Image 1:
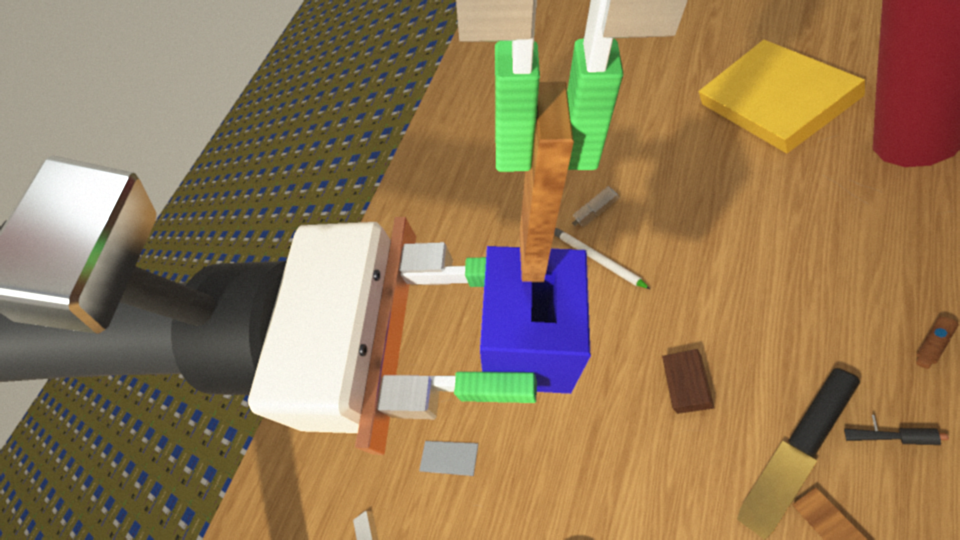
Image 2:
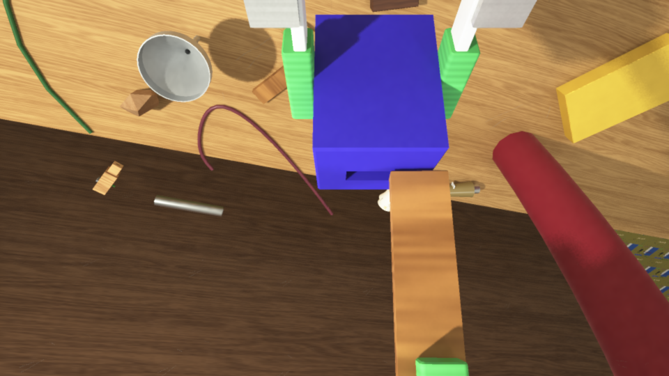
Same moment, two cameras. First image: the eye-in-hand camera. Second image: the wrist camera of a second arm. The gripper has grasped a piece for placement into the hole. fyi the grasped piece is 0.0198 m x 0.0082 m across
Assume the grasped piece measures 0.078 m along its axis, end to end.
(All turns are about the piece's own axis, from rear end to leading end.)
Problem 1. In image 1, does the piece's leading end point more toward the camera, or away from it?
Away
